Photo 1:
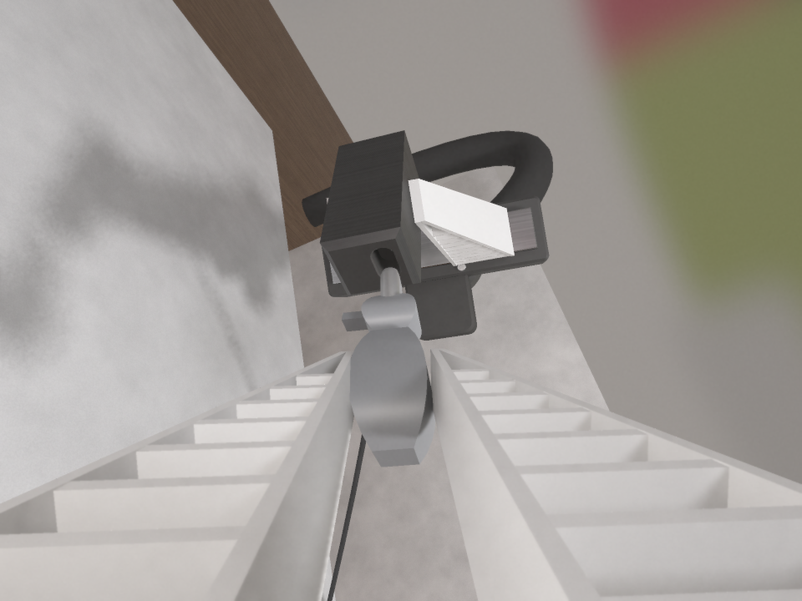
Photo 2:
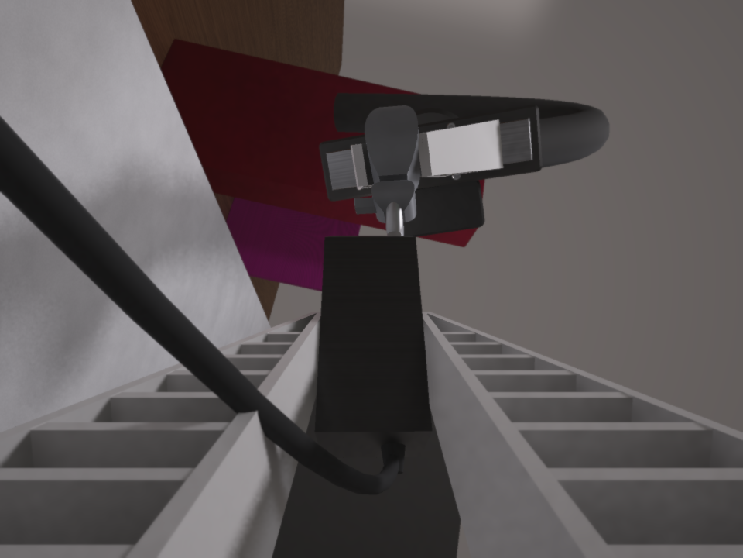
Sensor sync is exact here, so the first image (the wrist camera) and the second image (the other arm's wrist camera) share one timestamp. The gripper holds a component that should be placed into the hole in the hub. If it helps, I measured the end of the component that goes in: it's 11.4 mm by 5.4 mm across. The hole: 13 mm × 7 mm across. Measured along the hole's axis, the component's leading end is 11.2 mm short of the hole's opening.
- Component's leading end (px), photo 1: (391, 277)
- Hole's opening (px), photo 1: (386, 264)
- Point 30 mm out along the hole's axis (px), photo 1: (381, 342)
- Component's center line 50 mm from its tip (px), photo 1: (396, 451)
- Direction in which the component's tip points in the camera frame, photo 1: [-0.03, -0.83, 0.56]
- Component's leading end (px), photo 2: (395, 238)
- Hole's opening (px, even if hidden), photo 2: (385, 257)
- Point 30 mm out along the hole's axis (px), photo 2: (382, 186)
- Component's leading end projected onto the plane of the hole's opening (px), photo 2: (396, 266)
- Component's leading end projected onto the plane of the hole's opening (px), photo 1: (392, 250)
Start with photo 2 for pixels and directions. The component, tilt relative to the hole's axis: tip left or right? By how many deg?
Left, 2.0 degrees
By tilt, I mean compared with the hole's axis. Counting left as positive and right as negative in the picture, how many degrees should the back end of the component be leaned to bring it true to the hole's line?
2.0°
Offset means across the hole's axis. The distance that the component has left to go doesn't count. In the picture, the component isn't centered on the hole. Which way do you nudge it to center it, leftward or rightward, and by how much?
Leftward, 3 mm
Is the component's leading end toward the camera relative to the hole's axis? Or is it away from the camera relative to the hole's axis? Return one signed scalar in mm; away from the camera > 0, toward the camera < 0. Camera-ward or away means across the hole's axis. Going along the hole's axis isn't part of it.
5
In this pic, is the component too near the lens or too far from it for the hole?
Too far
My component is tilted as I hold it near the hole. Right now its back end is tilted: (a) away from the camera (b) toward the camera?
b
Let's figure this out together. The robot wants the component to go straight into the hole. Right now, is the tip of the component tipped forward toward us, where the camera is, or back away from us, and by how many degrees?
Back away from us, 7.8 degrees.
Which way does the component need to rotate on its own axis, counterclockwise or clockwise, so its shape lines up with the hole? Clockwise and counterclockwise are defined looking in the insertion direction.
Counterclockwise
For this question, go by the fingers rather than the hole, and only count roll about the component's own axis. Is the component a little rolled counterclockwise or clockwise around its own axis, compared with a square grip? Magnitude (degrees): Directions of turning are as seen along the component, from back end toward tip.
Counterclockwise, 7.7 degrees
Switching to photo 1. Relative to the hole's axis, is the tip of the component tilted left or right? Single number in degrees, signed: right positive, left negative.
-3.9
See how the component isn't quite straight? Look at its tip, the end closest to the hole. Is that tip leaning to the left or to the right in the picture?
Left
